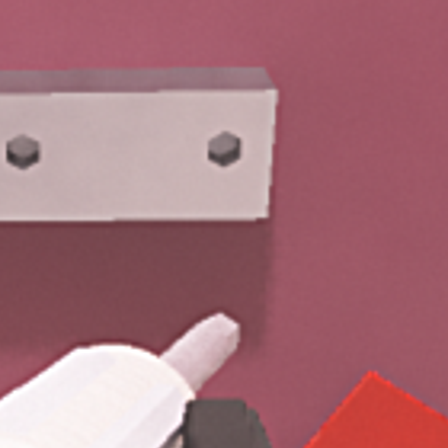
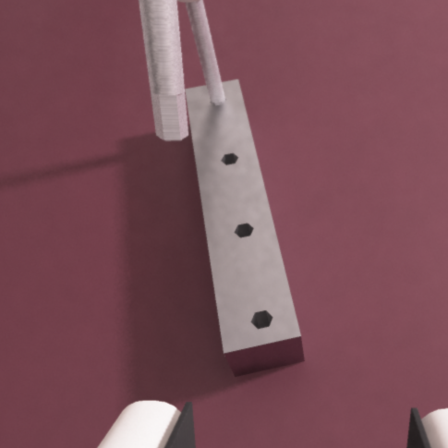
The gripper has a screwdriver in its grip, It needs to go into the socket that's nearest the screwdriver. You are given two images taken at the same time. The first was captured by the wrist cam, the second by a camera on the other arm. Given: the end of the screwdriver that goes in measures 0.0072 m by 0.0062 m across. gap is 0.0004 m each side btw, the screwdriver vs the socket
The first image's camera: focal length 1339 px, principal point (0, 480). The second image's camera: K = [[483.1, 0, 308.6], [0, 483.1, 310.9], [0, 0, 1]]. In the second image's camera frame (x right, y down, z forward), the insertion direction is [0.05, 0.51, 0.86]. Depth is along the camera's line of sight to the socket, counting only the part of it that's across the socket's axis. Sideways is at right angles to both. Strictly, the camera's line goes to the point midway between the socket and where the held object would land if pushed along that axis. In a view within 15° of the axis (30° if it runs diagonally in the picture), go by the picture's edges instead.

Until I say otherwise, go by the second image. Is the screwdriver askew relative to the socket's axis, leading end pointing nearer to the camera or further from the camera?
Nearer
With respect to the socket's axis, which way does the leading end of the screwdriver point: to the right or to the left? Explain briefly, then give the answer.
Leading end at (172, 136)
20 mm back along its center line: (162, 38)
If it were straight, that would be at (142, 52)
The difference has a component of 22.7 px to the right
At about 5.07 px/mm, that's 22.7 / 5.07 = 4.5 mm
Its tail end leans asin(4.5 / 20) = 13° that way, so its leading end points to the left
So: Left
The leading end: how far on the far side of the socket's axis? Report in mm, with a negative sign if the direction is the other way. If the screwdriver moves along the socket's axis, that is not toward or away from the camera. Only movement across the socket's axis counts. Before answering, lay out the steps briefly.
The second image: leading end at (172, 136), socket at (261, 319)
The first image: leading end at (219, 334), socket at (224, 149)
Let g be the gap along the axis, d the offset away from the second image's camera, and s the offset to the right in the second image
s ≈ -8.1 mm
In the second image it looks 46.0 mm out along the axis: 0.51 g + 0.86 d + 0.04 s = 46.0
In the first image it looks -11.6 mm across the axis (right is positive): -0.95 d + 0.31 s = -11.6
Solving: g = 74.7 mm, d = 9.6 mm
So: 9.6
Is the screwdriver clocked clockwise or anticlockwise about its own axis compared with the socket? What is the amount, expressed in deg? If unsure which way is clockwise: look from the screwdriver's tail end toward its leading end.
0°
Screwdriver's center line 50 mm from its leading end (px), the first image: (139, 411)
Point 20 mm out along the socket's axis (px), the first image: (236, 178)
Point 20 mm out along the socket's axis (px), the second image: (253, 288)
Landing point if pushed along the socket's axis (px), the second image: (233, 304)
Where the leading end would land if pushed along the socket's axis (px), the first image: (181, 192)
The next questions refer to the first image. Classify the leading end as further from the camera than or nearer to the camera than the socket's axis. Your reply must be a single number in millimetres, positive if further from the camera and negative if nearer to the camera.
5.5
